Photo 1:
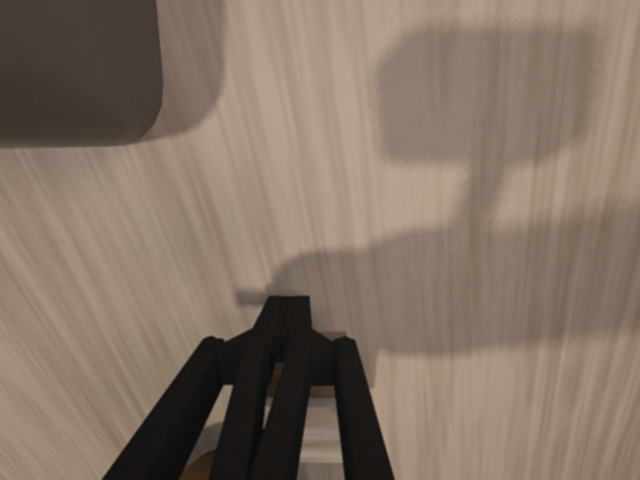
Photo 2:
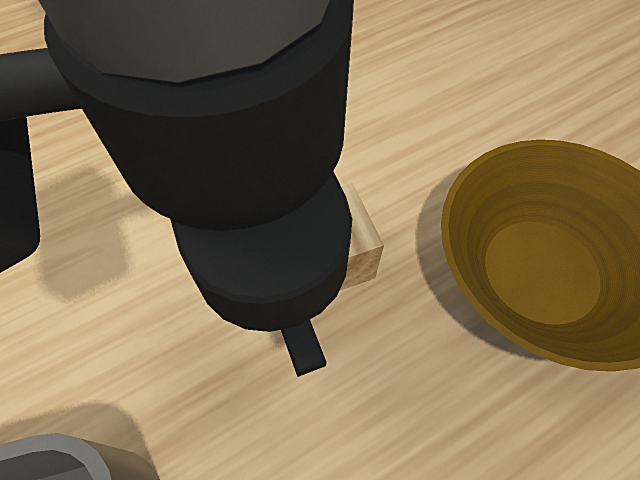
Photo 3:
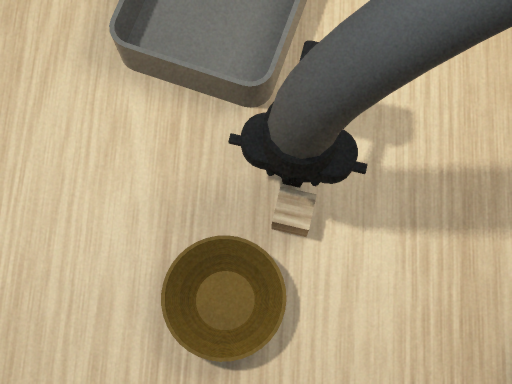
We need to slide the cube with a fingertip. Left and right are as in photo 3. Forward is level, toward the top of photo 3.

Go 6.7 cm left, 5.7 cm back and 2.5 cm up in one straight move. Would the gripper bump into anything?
Yes
